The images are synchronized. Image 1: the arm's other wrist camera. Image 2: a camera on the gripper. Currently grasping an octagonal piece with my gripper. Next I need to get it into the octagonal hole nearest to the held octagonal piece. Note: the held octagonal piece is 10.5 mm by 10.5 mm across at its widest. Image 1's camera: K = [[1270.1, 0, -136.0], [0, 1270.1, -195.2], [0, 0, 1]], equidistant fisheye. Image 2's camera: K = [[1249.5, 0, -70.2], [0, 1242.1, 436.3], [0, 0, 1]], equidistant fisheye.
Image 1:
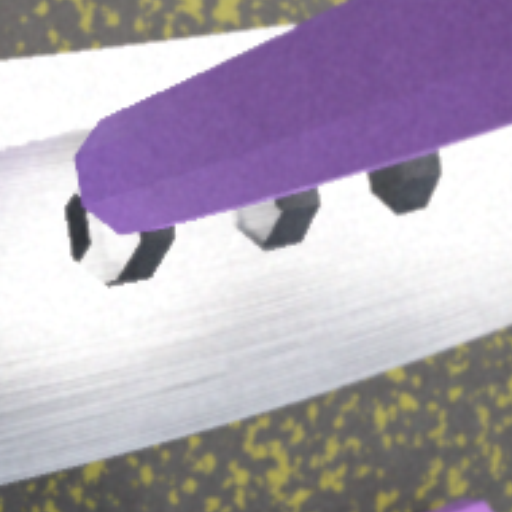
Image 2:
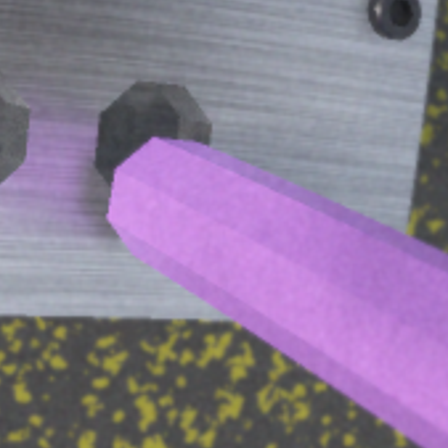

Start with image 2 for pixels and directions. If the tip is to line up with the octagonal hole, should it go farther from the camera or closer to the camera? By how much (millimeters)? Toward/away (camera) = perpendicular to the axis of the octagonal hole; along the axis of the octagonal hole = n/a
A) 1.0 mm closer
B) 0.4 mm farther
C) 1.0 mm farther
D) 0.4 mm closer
A

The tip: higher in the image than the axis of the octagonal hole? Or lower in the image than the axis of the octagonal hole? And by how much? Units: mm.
Lower, 4.2 mm

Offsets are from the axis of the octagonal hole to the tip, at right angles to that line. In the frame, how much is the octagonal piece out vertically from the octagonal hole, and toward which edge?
4.2 mm, toward the bottom edge

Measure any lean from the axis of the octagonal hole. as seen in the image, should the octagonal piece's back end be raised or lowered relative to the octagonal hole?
it should be raised.

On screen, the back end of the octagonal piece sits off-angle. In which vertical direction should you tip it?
Up

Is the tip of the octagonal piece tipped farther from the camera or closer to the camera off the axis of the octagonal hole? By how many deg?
Closer, 4°

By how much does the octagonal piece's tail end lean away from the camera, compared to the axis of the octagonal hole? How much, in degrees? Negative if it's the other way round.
4
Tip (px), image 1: (131, 173)
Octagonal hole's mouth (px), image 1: (121, 223)
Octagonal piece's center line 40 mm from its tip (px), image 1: (423, 63)
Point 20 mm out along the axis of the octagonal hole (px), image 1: (252, 209)
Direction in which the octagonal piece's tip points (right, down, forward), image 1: [-0.26, 0.41, 0.87]
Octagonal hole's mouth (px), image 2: (154, 144)
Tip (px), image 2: (165, 198)
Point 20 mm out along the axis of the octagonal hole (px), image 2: (271, 179)
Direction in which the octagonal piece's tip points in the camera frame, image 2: [-0.31, -0.41, 0.86]
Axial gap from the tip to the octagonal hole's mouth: 3.2 mm
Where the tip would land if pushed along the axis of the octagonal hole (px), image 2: (149, 192)
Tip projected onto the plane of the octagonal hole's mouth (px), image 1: (113, 176)

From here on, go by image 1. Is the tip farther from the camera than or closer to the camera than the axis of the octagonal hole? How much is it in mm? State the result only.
Closer, 0.2 mm
